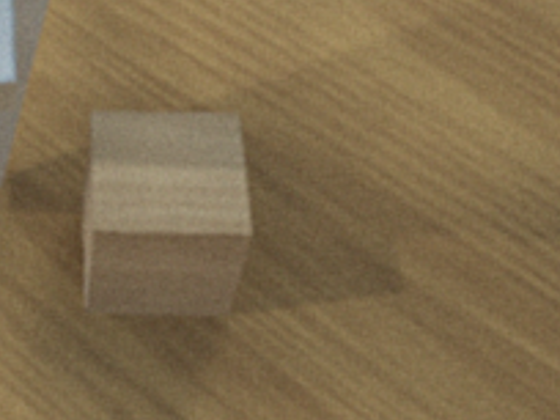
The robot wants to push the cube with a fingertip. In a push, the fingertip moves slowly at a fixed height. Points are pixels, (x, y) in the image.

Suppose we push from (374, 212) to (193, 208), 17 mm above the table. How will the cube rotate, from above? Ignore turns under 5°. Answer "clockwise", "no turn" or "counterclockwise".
no turn
